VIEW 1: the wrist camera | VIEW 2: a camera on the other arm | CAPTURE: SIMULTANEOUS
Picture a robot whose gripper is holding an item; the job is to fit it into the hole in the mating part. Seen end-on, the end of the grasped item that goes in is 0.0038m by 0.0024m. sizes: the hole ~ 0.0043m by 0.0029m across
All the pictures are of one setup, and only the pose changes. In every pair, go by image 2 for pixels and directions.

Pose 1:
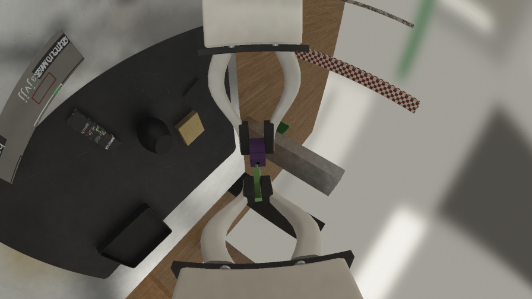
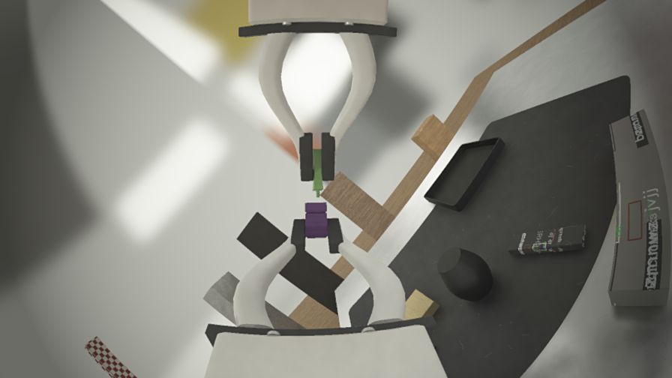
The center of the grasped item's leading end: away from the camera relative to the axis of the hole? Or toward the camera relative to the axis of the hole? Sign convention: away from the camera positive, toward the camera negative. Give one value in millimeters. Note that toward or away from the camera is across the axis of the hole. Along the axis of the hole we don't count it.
-2.9
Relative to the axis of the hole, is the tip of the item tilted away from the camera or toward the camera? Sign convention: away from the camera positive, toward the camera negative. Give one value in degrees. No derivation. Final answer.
0
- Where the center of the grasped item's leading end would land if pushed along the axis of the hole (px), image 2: (318, 202)

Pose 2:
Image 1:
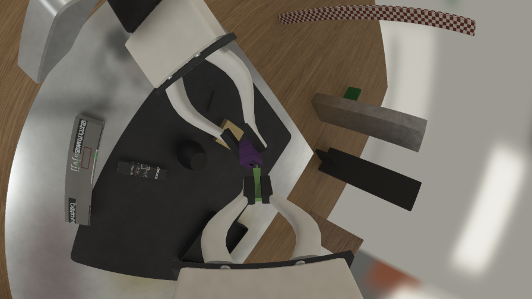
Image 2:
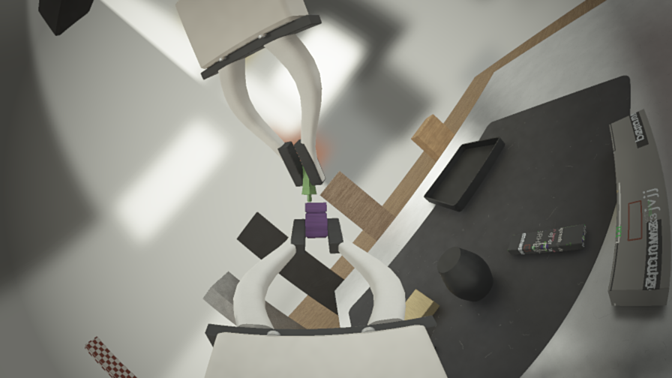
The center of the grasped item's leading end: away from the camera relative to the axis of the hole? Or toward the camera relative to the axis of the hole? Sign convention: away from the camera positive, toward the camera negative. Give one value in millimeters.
+2.1
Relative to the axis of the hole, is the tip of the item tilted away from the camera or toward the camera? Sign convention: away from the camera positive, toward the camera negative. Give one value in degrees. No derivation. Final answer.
+3
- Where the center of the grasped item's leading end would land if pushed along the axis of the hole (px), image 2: (309, 203)

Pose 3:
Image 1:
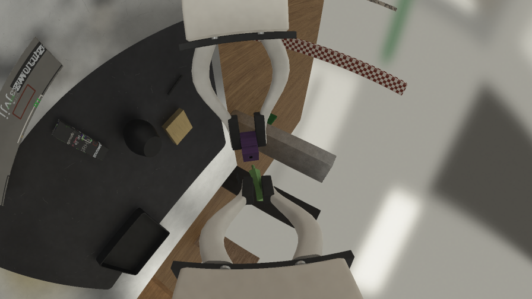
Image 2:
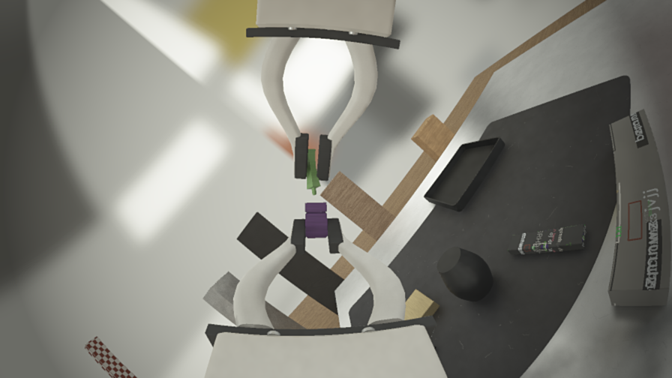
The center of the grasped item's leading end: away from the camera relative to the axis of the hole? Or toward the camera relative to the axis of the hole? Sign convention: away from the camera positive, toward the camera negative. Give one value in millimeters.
+4.5
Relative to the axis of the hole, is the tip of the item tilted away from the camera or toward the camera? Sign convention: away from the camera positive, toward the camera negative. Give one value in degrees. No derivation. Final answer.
-3
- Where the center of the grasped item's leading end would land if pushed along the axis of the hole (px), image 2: (314, 203)
